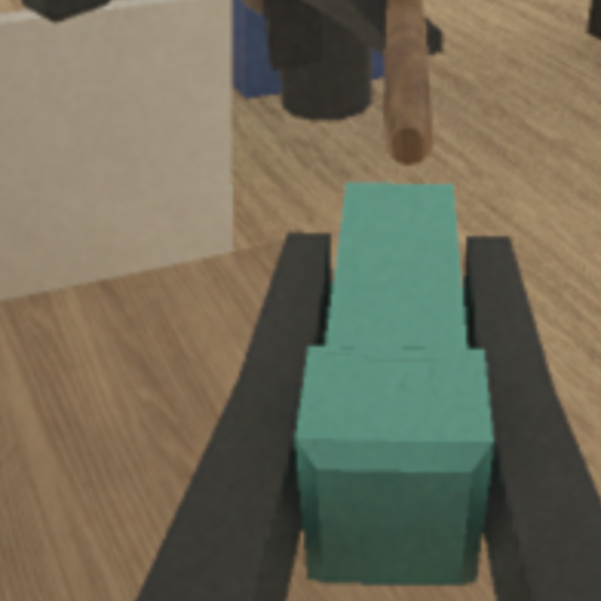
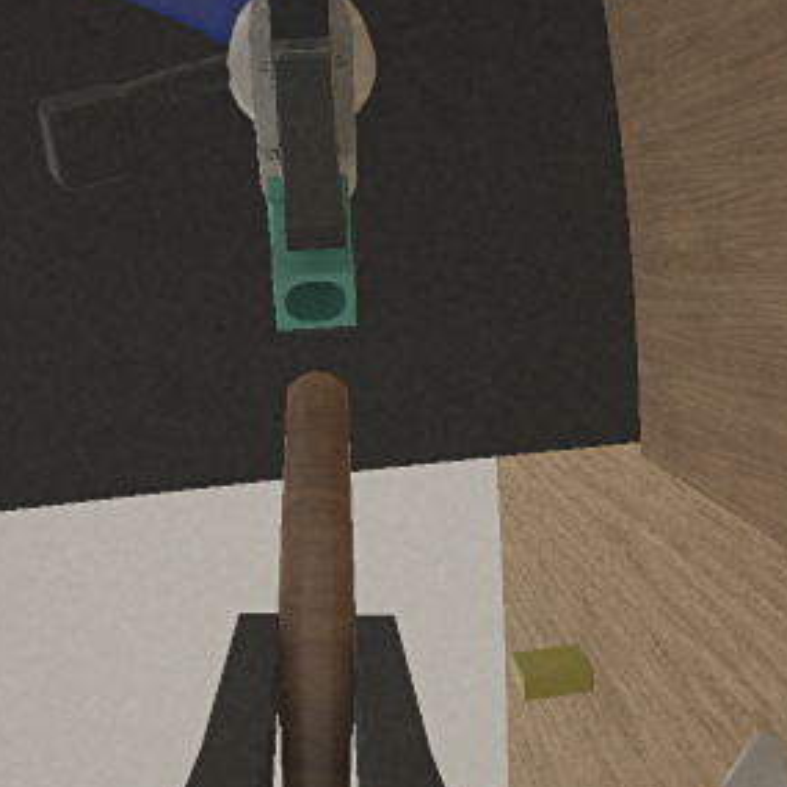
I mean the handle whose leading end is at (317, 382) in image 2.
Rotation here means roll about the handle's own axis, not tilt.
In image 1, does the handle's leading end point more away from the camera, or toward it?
Toward
